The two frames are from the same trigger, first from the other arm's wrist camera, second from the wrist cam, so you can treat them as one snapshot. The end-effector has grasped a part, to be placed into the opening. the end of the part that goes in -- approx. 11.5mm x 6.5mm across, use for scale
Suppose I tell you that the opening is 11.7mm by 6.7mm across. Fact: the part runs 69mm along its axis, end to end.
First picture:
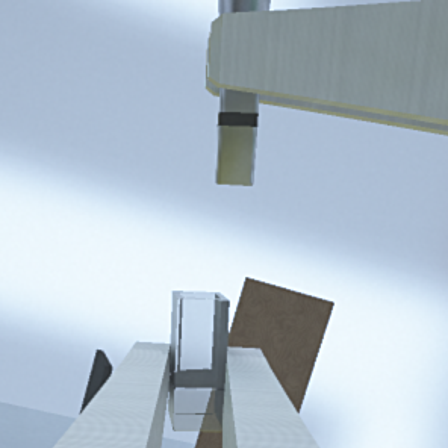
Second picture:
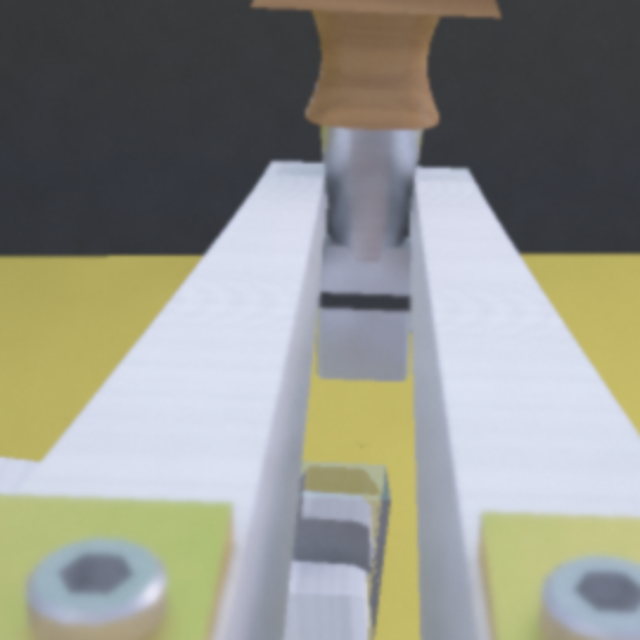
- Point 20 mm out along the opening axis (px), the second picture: (349, 348)
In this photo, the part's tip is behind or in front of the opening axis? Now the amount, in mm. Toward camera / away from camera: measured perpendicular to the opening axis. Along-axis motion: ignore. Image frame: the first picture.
Behind, 2.0 mm
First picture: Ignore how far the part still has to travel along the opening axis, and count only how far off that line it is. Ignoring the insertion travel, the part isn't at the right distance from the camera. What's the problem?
It's too far from the camera.
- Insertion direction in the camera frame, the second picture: [-0.10, 0.91, 0.40]
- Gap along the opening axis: 19.7 mm
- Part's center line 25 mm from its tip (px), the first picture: (242, 31)
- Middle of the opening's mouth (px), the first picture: (199, 295)
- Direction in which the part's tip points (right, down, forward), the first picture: [-0.05, 0.95, 0.30]
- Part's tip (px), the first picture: (233, 184)
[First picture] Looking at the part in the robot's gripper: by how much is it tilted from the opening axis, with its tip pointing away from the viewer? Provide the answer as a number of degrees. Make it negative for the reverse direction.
+3
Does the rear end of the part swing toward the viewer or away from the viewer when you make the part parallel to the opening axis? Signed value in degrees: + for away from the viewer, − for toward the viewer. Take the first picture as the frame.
+3
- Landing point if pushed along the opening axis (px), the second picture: (348, 501)
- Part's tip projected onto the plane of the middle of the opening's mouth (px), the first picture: (227, 295)
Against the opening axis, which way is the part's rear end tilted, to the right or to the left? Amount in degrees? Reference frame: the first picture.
0 degrees
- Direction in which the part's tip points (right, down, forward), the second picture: [-0.04, 0.91, 0.40]
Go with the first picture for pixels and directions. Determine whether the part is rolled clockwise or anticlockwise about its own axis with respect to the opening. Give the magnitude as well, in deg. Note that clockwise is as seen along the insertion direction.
Clockwise, 5 degrees
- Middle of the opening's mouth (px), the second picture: (337, 480)
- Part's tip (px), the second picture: (362, 369)
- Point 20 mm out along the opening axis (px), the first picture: (204, 181)
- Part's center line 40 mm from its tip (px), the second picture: (374, 53)
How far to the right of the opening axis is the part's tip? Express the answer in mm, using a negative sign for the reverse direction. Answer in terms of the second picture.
+1.9
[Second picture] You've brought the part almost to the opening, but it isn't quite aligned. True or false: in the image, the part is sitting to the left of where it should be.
False
